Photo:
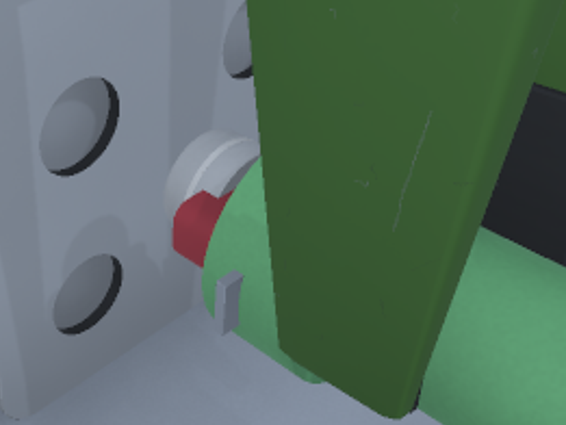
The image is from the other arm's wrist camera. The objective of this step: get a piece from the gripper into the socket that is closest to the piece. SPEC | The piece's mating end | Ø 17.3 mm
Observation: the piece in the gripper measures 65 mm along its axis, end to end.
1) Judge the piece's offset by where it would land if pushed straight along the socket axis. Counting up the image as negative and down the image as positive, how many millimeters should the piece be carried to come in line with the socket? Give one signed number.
+2.5 mm
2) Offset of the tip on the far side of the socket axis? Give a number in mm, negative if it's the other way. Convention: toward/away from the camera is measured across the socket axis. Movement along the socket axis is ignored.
-2.1
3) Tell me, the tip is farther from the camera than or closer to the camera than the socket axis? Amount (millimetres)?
Closer, 2.1 mm
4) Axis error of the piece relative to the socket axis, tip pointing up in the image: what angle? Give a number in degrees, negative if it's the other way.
0.7
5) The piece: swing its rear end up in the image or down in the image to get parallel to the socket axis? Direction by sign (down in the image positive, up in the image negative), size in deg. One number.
-0.7
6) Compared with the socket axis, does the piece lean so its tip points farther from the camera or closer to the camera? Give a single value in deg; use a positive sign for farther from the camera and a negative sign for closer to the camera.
0.7
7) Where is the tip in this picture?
(201, 177)
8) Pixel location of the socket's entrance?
(80, 127)
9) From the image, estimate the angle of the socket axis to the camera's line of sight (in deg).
50.2°
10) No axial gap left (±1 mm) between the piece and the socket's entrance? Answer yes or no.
No
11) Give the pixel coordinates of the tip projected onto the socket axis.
(199, 194)
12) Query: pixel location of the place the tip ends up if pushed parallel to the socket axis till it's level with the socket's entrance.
(81, 111)
